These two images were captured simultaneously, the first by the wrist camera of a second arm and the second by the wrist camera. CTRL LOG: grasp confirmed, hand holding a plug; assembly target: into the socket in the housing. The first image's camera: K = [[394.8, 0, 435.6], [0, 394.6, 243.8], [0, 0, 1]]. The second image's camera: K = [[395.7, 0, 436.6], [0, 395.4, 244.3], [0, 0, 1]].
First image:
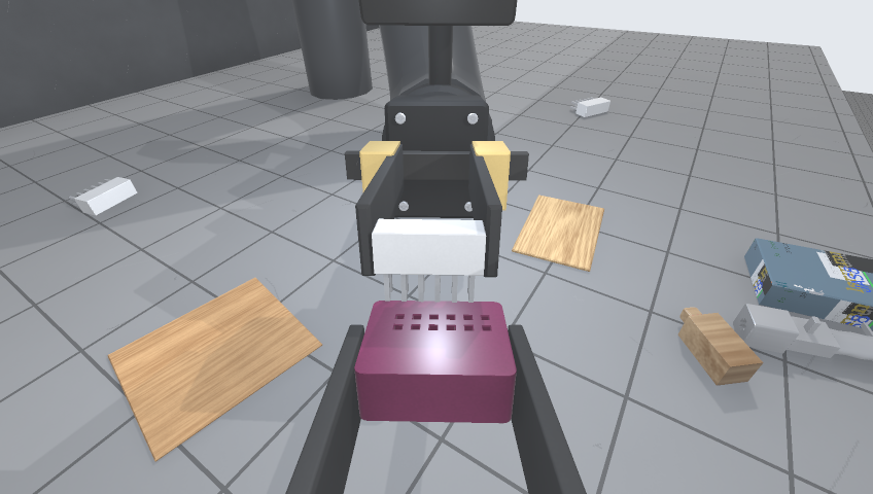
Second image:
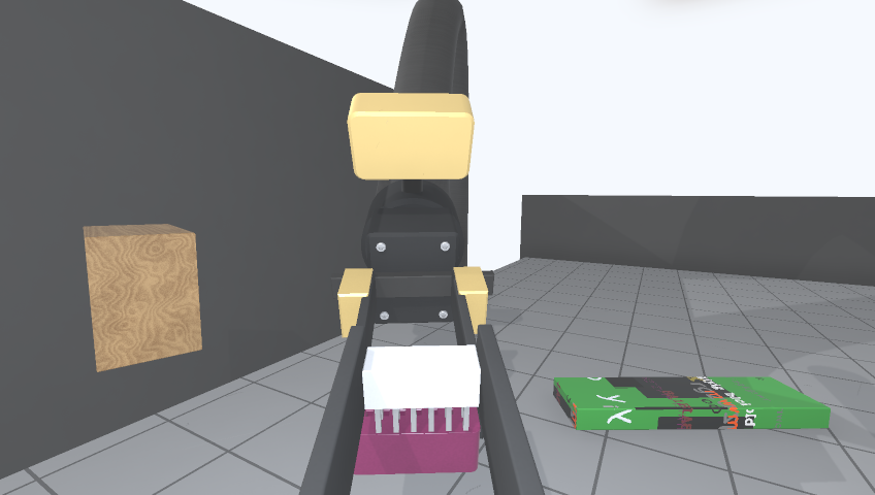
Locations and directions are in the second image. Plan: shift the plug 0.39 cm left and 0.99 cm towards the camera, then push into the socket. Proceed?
No. That move goes the wrong way. Shift the plug 0.39 cm left and 0.99 cm away from the camera. Then guide it straight in.
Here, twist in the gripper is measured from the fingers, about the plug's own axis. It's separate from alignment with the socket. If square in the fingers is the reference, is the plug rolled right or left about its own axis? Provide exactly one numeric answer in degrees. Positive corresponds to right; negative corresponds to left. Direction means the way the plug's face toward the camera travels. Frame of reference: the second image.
0
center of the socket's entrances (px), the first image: (442, 322)
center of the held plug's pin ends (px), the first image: (429, 296)
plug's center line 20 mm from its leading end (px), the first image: (429, 237)
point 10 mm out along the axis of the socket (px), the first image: (442, 292)
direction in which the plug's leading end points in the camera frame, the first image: [0.00, 0.91, 0.42]
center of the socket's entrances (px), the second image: (409, 406)
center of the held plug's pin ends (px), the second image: (422, 423)
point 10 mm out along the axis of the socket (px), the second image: (409, 381)
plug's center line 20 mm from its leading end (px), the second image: (421, 367)
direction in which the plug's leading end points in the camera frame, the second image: [0.00, 0.94, 0.35]
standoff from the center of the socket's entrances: 0.26 cm
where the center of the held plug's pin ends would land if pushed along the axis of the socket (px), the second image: (422, 429)
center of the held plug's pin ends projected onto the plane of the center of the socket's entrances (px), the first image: (429, 303)
